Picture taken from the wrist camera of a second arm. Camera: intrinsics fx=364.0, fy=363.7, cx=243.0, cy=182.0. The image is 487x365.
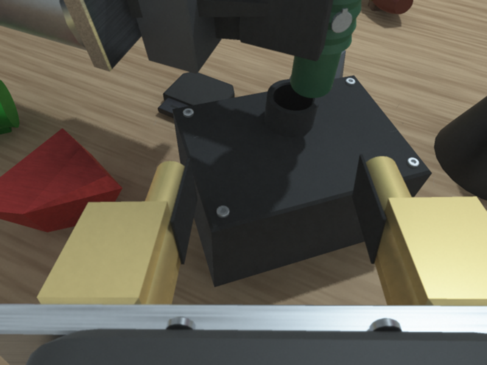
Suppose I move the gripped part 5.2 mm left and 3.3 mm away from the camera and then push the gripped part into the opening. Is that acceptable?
No. Tilt the gripped part's top 2 deg away from the camera, pivoting on its tip. Then make that move, and slide it straight in.

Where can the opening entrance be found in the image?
(293,95)

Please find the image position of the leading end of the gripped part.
(310,84)

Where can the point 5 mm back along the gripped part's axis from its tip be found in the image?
(313,72)

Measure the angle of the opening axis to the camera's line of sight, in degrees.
51 deg

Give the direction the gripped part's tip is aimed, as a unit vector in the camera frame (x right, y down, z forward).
[-0.02, 0.57, 0.82]

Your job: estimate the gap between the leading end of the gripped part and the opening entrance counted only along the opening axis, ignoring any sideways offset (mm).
9.0 mm

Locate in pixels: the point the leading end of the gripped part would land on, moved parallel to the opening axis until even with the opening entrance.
(306,104)
